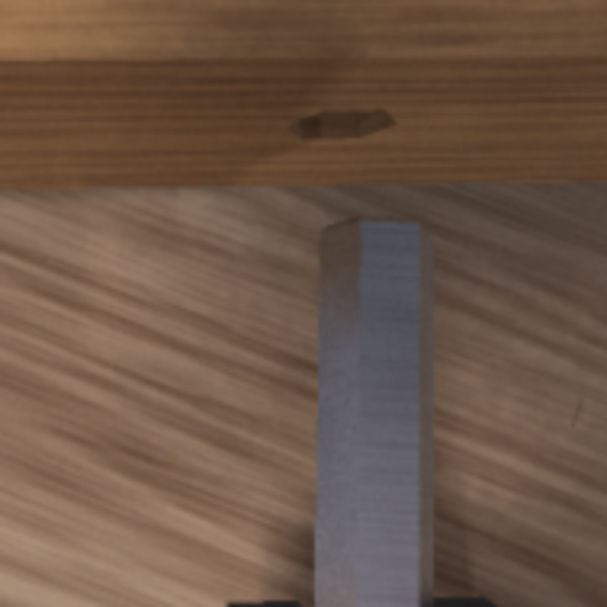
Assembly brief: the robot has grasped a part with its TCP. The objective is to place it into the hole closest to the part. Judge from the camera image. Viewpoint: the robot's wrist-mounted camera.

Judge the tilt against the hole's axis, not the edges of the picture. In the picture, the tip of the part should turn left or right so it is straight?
left
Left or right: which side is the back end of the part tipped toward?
Left
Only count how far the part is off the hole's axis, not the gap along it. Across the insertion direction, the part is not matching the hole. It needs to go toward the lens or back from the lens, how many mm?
Back from the lens, 6.7 mm.
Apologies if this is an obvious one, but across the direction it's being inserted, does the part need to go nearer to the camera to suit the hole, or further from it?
further
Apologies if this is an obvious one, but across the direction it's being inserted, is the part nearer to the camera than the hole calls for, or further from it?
nearer
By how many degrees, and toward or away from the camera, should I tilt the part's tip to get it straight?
4 degrees, toward the camera.
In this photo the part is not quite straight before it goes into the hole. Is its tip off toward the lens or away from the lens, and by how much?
Away from the lens, 4°
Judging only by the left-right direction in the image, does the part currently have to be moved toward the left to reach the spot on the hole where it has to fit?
Yes
